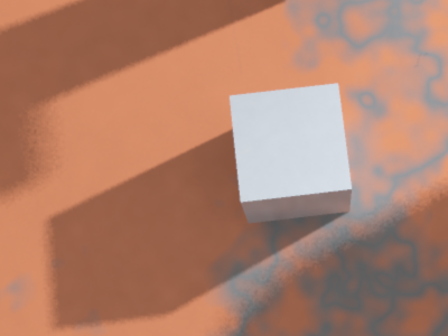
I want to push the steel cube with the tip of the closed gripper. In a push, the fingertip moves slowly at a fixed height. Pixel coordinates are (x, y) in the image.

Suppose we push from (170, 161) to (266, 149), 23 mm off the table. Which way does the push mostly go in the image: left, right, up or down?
right

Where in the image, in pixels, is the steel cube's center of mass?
(291, 155)

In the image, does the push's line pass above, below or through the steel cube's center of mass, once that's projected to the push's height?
Through it

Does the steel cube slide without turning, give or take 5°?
Yes
